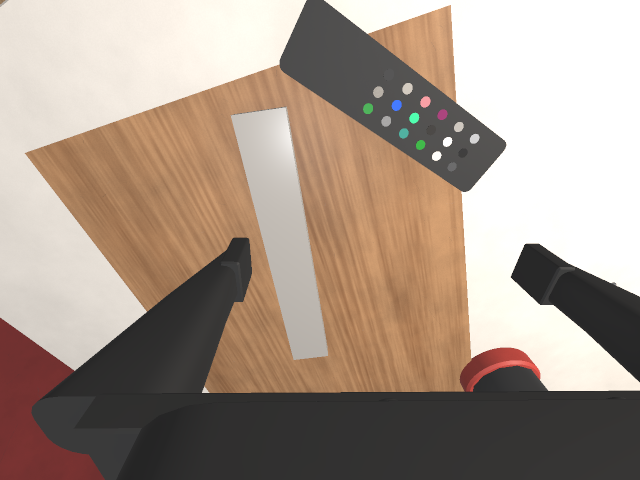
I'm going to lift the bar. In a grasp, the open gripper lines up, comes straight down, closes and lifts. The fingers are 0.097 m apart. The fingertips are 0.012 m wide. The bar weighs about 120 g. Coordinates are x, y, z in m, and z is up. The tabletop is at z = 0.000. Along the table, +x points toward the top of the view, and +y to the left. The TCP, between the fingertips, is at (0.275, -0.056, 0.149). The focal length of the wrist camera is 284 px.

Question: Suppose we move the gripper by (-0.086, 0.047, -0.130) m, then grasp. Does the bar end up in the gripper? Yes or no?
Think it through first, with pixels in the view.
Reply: Open fingertips: (235, 264) and (343, 265)
Their height above the table: 0.019 m
Way in: clear.
Between the pads: nothing. They close 0.006 m short of it.
Answer: No

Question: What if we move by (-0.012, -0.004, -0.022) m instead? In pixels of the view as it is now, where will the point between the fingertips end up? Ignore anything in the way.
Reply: (381, 256)

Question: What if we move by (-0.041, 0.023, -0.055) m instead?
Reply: (318, 269)

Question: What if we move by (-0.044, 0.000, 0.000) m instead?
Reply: (375, 345)

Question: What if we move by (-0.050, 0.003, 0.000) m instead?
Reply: (368, 354)

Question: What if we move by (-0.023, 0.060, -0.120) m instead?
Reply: (268, 202)

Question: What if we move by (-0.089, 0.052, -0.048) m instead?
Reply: (274, 338)

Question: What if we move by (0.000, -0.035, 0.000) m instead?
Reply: (481, 256)

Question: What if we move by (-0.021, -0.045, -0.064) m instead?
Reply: (431, 230)
